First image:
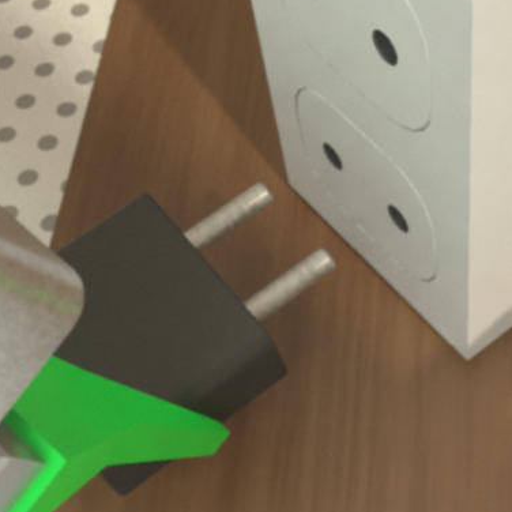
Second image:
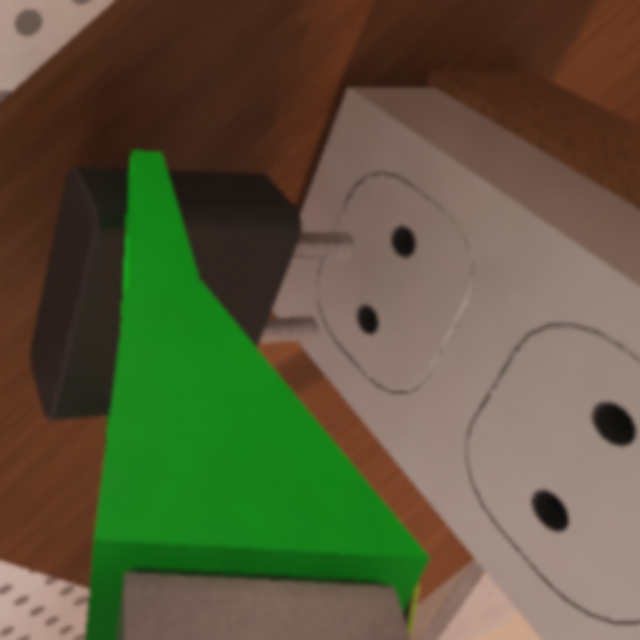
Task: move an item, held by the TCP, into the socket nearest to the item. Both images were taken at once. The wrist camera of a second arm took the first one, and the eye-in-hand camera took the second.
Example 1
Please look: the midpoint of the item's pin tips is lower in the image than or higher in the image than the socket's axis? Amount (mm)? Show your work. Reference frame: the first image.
Tip at (297, 223), socket at (364, 187)
Gap along the axis ≈ 14.3 mm
Pushed straight in, it lands at (360, 181)
Its miss has a component of 7.0 px toward the top of the picture
Scale that way ≈ 5.56 px/mm
Offset = 7.0 / 5.56 = 1.3 mm
Answer: 1.3 mm higher
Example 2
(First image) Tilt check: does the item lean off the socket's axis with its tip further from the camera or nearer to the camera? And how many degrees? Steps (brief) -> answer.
If it were straight, the item would be seen about 74° from end-on
It's seen about 79° from end-on
Its tail end leans 79 - 74 = 5° further from the camera, so its tip points nearer to the camera
Answer: 5° nearer
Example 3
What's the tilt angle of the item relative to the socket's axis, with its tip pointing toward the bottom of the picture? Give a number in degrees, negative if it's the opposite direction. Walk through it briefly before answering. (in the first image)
Tip at (297, 223)
30 mm back along its center line: (155, 323)
If it were straight, that would be at (154, 318)
The difference has a component of 5.1 px toward the bottom of the picture
At about 5.97 px/mm, that's 5.1 / 5.97 = 0.9 mm
Its tail end leans asin(0.9 / 30) = 2° that way, so its tip points toward the top of the picture
Answer: -2
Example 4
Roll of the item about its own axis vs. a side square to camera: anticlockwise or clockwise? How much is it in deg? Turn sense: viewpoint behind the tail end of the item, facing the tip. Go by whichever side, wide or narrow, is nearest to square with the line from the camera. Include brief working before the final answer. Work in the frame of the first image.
Across its tip, its midline runs from (260, 184) to (335, 264)
Square to the camera, that would run from (258, 169) to (335, 276)
So it's rolled about 34° anticlockwise
Answer: 34° anticlockwise
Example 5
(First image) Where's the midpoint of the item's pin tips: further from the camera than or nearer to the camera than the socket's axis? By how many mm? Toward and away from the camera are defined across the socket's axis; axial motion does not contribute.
0.2 mm further
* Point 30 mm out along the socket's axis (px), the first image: (228, 277)
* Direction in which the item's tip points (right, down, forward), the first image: [0.77, -0.59, 0.25]
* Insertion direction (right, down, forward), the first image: [0.75, -0.56, 0.35]
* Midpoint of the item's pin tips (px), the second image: (330, 287)
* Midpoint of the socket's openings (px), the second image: (384, 281)
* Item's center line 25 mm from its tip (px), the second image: (207, 292)
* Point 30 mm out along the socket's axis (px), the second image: (255, 301)
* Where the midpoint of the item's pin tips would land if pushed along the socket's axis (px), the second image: (388, 279)
